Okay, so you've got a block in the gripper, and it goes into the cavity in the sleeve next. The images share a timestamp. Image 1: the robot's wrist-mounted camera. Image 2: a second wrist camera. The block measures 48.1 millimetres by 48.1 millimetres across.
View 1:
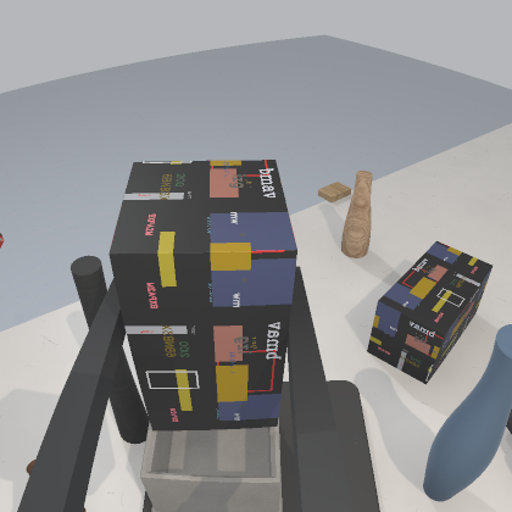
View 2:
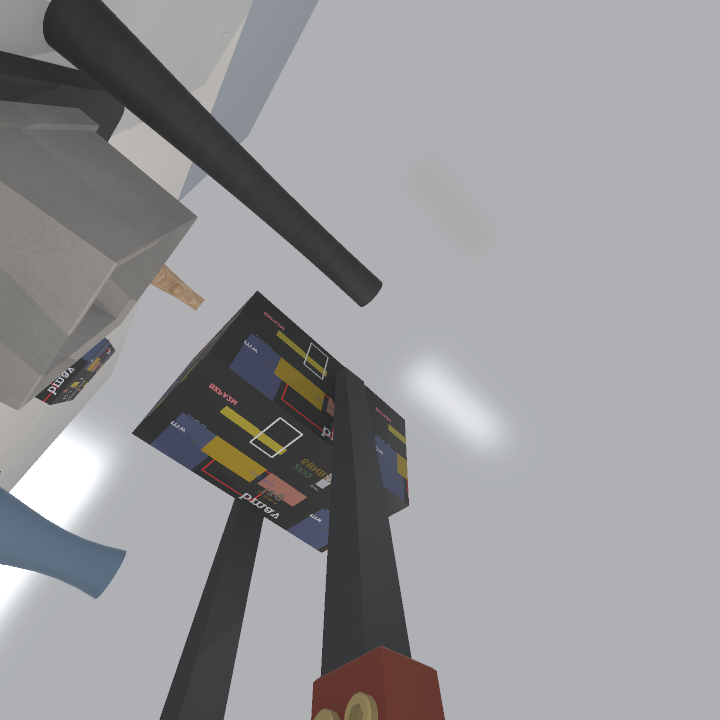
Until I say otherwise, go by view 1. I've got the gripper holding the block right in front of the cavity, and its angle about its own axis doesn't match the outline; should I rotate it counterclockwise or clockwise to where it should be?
Rotate it 5° clockwise.
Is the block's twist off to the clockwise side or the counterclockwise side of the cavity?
counterclockwise
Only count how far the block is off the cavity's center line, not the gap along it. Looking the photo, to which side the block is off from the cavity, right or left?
Right
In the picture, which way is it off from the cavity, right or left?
right
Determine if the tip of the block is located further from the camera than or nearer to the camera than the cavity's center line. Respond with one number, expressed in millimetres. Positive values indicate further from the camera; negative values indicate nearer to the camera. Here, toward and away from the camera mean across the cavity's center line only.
2
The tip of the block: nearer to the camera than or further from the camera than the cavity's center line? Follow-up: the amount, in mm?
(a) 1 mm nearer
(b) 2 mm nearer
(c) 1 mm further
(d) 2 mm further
d
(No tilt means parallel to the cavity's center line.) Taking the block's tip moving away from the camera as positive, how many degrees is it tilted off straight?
3°
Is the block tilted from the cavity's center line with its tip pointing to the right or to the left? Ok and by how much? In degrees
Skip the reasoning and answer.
1 degree left
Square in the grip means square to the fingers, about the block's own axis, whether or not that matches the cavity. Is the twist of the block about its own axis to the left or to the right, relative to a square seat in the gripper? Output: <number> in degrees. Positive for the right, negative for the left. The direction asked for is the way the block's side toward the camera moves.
5
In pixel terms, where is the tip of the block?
[212, 380]
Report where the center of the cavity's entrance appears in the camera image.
[213, 424]
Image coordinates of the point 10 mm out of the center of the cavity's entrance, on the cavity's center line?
[211, 412]
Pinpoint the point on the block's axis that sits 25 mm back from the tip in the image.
[210, 342]
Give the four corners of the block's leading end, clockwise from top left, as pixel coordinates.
[158, 337], [264, 335], [277, 426], [152, 430]
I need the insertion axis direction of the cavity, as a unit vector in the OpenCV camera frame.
[-0.03, 0.86, 0.51]
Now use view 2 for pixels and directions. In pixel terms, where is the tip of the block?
[199, 356]
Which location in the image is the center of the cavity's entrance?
[119, 302]
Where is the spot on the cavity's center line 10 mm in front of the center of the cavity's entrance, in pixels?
[147, 321]
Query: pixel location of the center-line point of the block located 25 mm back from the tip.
[252, 397]
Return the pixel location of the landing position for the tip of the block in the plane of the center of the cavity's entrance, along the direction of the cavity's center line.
[120, 303]
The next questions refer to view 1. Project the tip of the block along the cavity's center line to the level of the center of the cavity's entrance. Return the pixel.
[217, 420]
